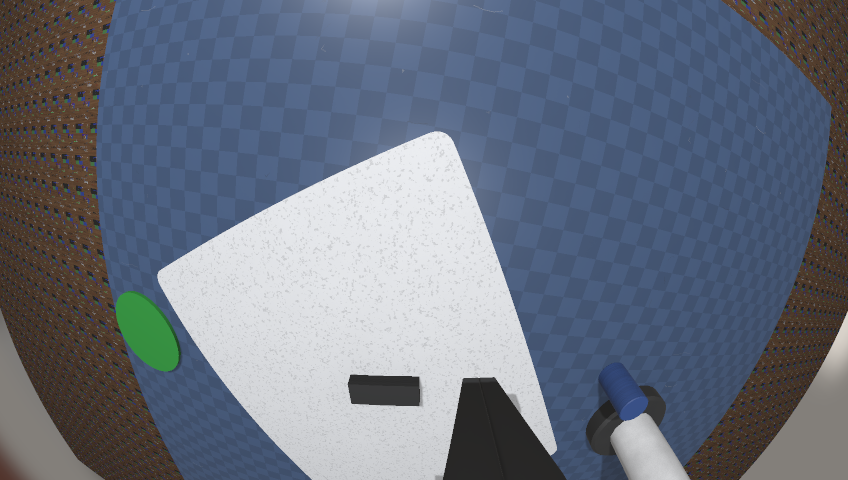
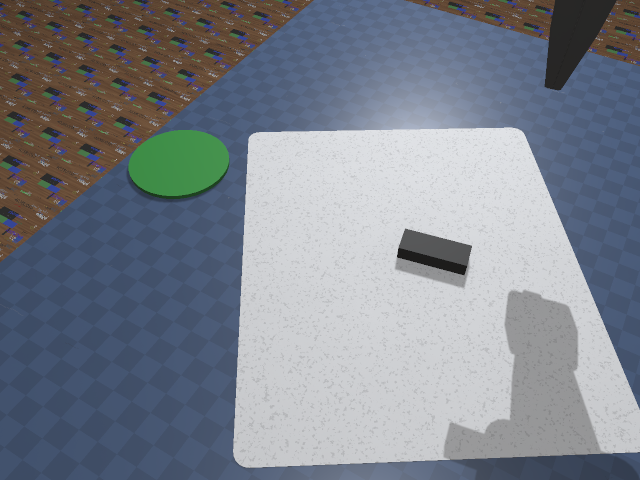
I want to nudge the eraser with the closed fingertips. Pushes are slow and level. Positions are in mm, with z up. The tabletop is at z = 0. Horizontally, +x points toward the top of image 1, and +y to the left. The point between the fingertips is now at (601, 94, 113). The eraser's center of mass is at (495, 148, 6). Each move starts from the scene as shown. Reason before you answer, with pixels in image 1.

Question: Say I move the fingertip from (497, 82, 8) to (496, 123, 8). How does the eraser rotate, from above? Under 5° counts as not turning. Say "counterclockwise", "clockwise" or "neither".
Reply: Center of mass: (384, 390)
Path: (466, 391) to (415, 391)
Looking along the push, its line passes 1 mm right of the center of mass.
That leaves almost no lever to turn it.
Answer: neither

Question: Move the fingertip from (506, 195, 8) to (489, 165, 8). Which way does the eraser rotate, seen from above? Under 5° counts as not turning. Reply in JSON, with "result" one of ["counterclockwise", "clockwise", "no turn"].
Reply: Center of mass: (384, 390)
Path: (327, 379) to (365, 396)
Looking along the push, its line passes 14 mm right of the center of mass.
Pushing on the right turns it counterclockwise.
Answer: {"result": "counterclockwise"}

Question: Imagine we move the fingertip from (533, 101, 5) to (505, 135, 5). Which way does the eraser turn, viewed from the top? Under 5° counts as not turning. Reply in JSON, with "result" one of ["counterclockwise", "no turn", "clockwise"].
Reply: Center of mass: (384, 390)
Path: (442, 355) to (399, 381)
Looking along the push, its line passes 1 mm left of the center of mass.
The fingertip meets that side 51° from head-on, so it slides along it, and the force ends up left of the center of mass.
That turns it clockwise.
Answer: {"result": "clockwise"}

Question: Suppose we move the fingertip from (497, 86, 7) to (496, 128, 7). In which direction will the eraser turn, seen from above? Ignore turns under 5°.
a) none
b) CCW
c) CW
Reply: Center of mass: (384, 390)
Path: (461, 391) to (409, 391)
Looking along the push, its line passes 1 mm right of the center of mass.
That leaves almost no lever to turn it.
Answer: a

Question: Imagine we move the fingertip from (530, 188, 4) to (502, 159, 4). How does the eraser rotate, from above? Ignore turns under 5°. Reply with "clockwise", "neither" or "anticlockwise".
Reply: Center of mass: (384, 390)
Path: (332, 354) to (370, 382)
Looking along the push, its line passes 3 mm right of the center of mass.
The fingertip meets that side 45° from head-on, so it slides along it, and the force ends up right of the center of mass.
That turns it counterclockwise.
Answer: anticlockwise
